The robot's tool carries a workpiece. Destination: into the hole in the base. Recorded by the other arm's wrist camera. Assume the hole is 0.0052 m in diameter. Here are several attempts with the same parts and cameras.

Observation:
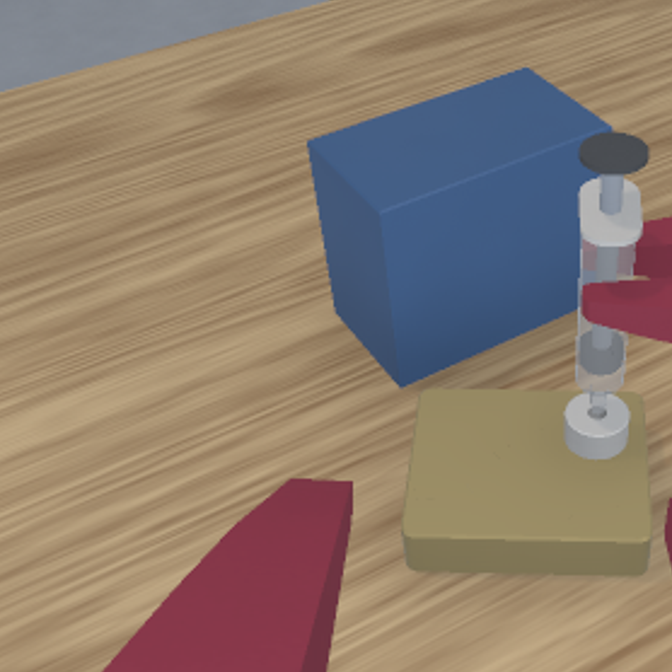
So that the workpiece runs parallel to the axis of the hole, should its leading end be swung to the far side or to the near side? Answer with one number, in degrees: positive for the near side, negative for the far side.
0
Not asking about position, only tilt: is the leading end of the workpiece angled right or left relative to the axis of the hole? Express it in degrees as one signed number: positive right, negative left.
0

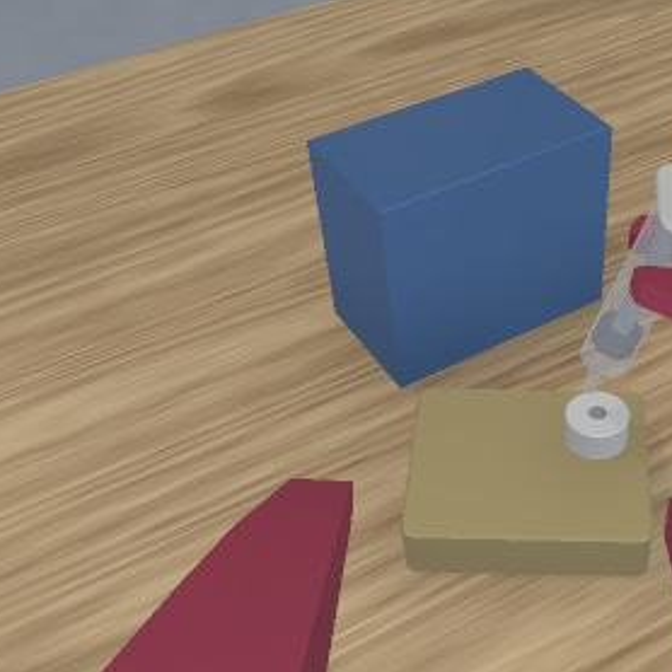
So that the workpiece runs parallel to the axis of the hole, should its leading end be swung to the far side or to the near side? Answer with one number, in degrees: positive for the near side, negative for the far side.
1
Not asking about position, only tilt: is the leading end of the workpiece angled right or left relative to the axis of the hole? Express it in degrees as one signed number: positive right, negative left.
-18

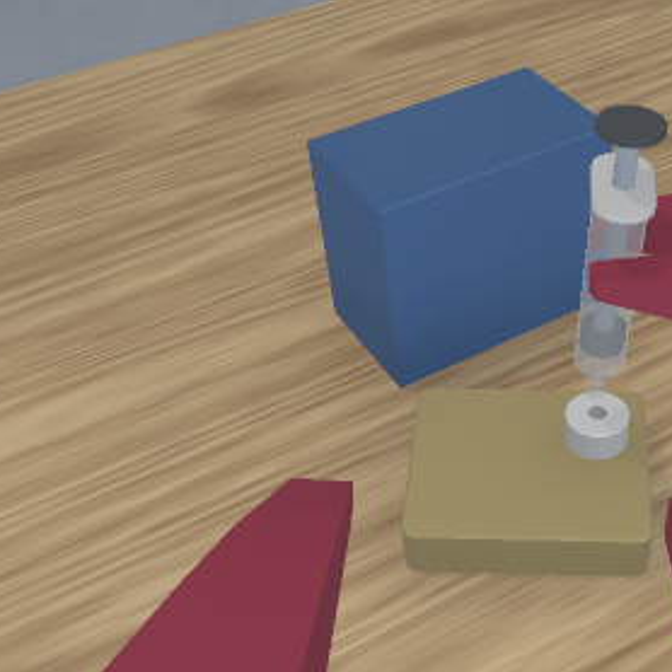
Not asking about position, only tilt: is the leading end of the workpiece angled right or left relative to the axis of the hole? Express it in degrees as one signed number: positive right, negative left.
-3

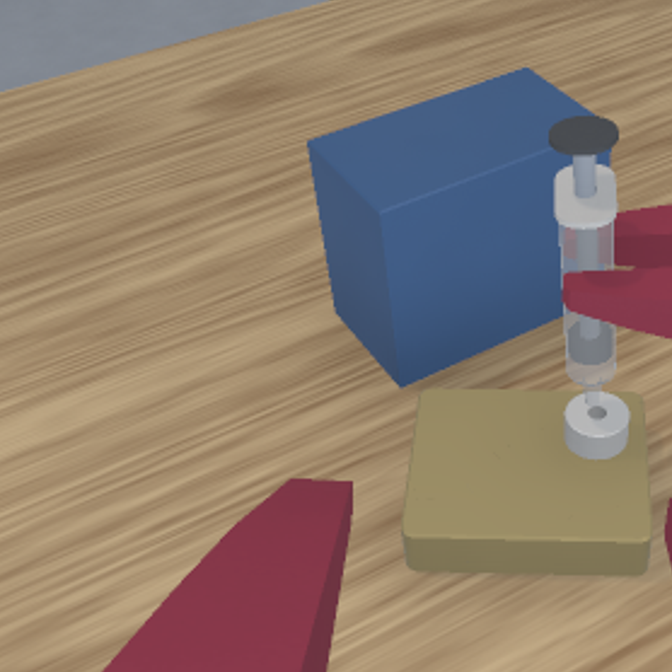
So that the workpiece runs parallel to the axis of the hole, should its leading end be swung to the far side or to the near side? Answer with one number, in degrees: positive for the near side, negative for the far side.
-2
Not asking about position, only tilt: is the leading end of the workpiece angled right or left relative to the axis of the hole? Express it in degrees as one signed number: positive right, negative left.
4

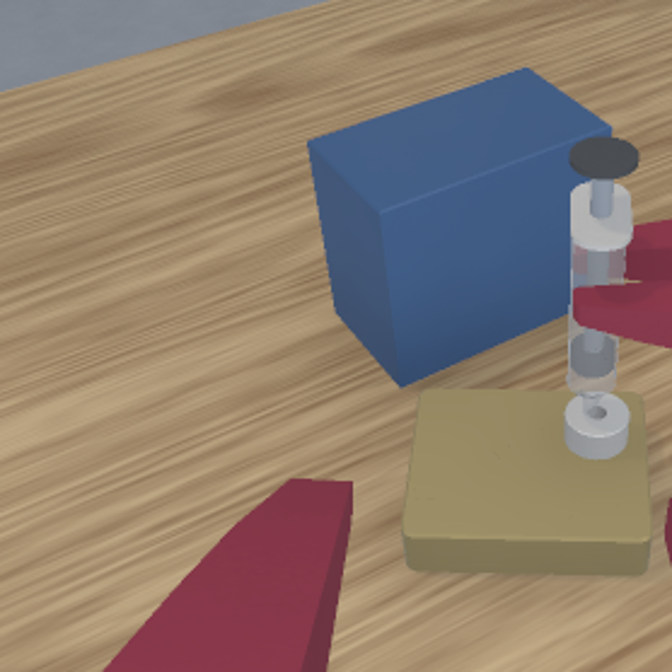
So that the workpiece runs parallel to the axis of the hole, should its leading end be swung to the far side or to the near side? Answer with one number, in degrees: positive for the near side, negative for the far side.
0
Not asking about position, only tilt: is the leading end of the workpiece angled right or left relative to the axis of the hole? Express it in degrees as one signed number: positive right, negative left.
0

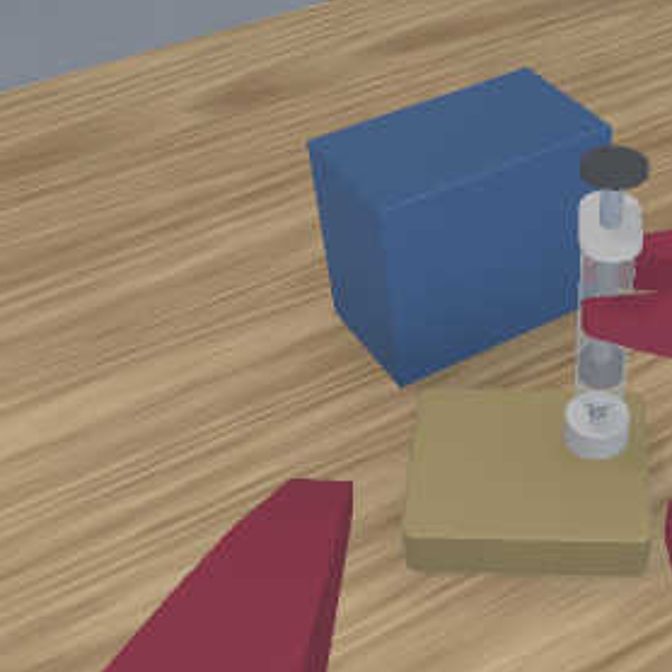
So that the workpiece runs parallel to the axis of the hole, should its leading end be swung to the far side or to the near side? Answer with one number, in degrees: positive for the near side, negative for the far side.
0
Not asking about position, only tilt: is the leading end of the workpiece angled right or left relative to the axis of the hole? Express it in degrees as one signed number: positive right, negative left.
0

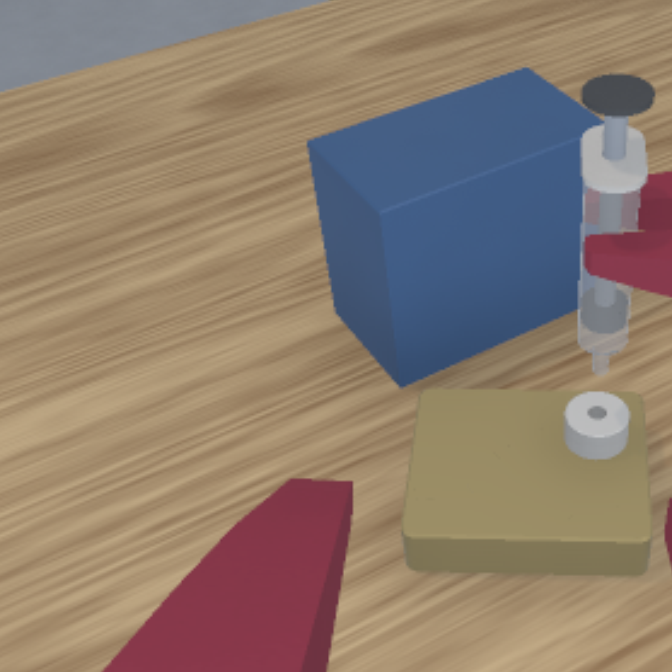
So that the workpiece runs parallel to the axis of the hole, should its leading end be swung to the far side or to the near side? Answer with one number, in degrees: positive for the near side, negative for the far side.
0
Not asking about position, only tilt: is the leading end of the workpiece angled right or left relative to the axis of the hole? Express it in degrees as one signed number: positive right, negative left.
0
